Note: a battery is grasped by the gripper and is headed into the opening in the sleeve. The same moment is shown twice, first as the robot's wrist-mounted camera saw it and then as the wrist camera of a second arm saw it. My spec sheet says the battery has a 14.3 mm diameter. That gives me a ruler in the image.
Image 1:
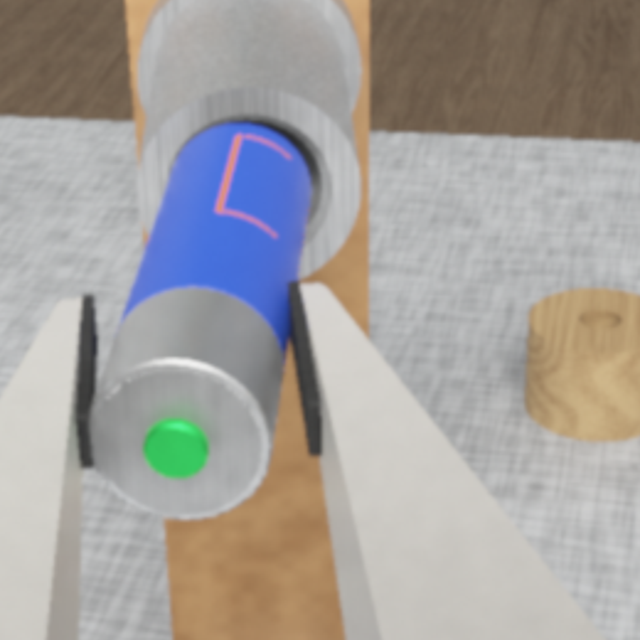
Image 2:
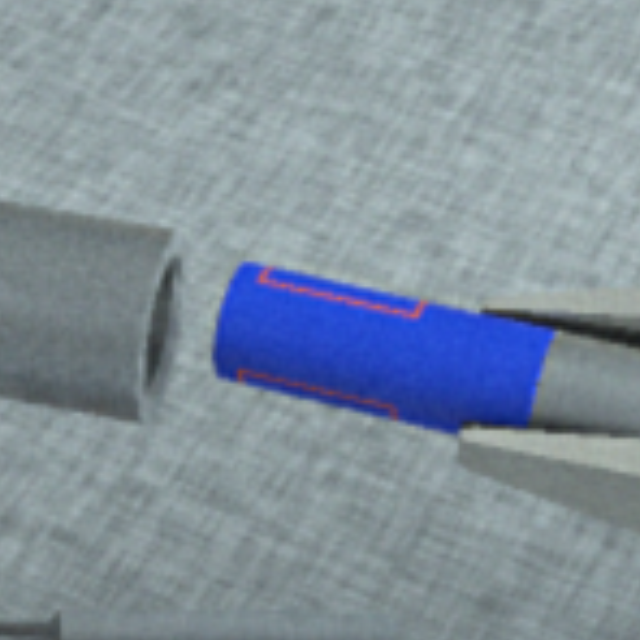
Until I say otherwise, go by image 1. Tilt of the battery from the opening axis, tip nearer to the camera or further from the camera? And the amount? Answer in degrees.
further, 1 degree
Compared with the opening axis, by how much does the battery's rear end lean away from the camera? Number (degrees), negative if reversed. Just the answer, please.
-1
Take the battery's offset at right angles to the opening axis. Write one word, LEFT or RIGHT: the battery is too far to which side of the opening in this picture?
LEFT
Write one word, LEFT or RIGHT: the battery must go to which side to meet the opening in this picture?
RIGHT
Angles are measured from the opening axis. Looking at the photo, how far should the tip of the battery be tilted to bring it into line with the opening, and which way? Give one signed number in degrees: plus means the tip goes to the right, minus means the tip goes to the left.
-5°
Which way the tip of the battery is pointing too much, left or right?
It points too much to the right.
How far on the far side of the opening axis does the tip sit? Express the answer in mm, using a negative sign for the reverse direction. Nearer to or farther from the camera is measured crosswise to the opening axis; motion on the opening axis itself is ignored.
-4.2
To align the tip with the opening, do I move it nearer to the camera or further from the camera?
further
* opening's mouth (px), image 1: (247, 192)
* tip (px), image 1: (240, 188)
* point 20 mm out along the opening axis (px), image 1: (247, 276)
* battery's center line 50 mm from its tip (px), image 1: (177, 444)
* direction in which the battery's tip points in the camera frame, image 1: [0.21, -0.47, 0.86]
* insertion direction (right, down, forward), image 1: [0.12, -0.49, 0.87]
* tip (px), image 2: (230, 319)
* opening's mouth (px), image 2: (163, 327)
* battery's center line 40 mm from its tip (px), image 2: (565, 397)
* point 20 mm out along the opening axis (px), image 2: (327, 357)
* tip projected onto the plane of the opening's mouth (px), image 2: (161, 307)
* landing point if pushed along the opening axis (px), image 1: (240, 156)
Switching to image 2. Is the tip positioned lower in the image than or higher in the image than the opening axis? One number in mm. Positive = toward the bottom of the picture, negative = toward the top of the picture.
-2.4
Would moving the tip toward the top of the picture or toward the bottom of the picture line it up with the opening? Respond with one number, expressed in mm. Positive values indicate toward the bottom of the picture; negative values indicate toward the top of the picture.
2.4
